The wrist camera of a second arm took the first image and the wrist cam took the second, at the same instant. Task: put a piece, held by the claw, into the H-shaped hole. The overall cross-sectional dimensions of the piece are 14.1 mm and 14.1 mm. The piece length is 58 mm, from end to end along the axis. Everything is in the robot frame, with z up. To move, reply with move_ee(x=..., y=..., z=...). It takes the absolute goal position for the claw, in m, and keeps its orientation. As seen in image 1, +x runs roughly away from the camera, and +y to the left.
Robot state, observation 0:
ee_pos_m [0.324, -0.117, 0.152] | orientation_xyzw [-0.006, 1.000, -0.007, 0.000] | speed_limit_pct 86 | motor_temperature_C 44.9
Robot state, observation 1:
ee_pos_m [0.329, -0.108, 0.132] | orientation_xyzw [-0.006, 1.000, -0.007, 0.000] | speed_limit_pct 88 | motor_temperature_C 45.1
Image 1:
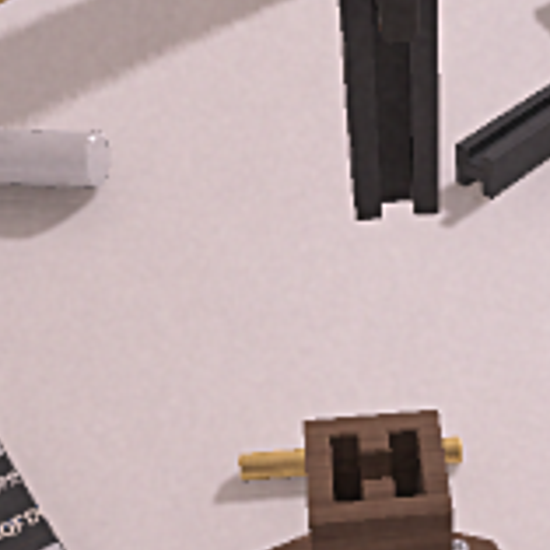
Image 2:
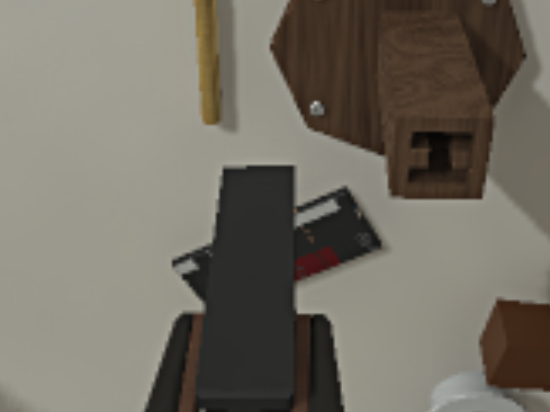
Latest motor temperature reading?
45.1 C
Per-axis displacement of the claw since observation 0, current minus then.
[0.005, 0.009, -0.020]
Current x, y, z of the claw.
[0.329, -0.108, 0.132]
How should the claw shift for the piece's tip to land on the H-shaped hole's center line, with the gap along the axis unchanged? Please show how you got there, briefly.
Now at [0.329, -0.108, 0.132]
Move by [-0.040, 0.007, 0.000]
x: 0.329 - 0.040 = 0.289
y: -0.108 + 0.007 = -0.101
z: 0.132 + 0.000 = 0.132
Answer: move_ee(x=0.289, y=-0.101, z=0.132)
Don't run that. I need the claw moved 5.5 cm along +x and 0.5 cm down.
move_ee(x=0.384, y=-0.108, z=0.127)
